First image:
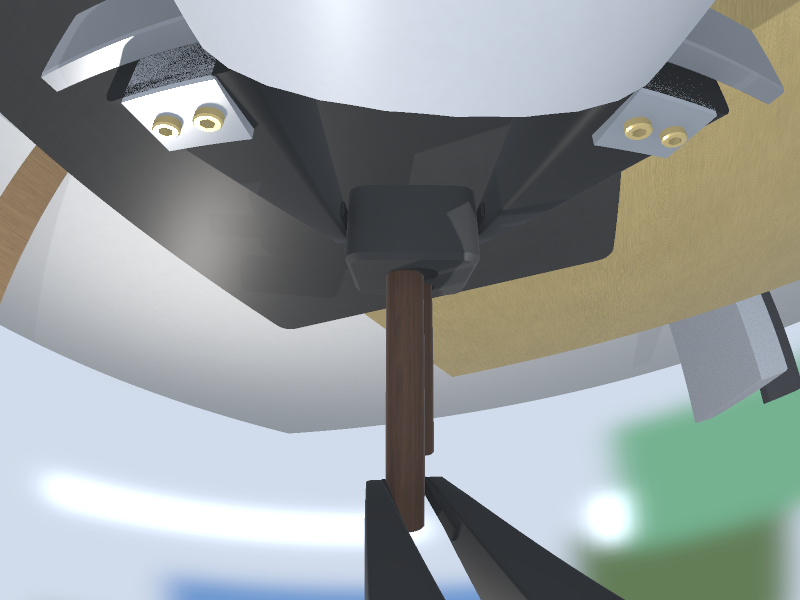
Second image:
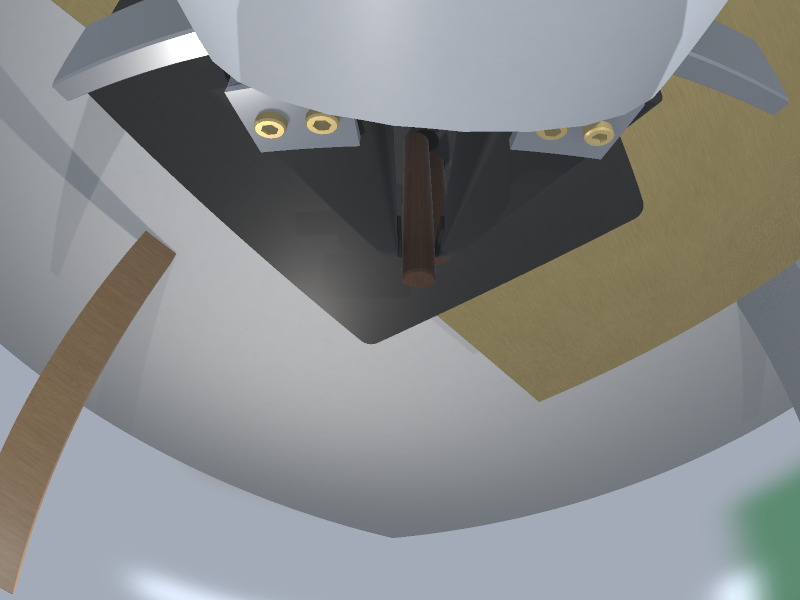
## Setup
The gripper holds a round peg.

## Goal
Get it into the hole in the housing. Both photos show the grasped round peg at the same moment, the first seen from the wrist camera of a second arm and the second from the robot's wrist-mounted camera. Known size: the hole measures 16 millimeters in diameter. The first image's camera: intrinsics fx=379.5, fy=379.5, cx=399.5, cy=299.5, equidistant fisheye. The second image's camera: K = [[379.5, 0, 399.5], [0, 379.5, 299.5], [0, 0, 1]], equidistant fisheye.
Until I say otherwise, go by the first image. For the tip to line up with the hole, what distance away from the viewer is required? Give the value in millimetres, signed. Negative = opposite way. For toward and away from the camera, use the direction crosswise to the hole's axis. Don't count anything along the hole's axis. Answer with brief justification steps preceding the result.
The first image: tip at [404, 274], hole at [417, 274]
The second image: tip at [416, 141], hole at [424, 141]
Let g be the gap along the axis, d the offset away from the first image's camera, and s the offset to the right in the first image
s ≈ -4.8 mm
In the first image it looks -0.2 mm out along the axis: 0.95 g + 0.31 d + 0.01 s = -0.2
In the second image it looks 0.0 mm out along the axis: 0.57 g + 0.8 d - 0.18 s = 0.0
Solving: g = 0.3 mm, d = -1.3 mm
=> 1.3
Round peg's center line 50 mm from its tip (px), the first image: [405, 410]
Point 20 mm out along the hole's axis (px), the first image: [418, 326]
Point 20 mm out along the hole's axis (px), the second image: [426, 162]
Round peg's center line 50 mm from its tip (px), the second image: [417, 203]
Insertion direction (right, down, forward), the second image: [0.02, -0.86, 0.52]
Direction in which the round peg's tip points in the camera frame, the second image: [0.02, -0.86, 0.52]
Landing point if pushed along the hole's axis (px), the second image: [416, 141]
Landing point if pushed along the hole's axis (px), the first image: [404, 273]
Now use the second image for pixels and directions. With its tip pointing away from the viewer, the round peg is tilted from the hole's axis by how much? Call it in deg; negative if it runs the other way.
0
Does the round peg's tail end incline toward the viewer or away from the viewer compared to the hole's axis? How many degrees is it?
0 degrees
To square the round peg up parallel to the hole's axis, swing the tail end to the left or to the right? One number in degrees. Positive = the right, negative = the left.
0
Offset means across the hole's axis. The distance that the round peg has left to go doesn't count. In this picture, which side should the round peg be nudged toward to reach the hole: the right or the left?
It should be nudged toward the right.
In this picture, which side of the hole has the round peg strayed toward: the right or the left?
It has strayed toward the left.
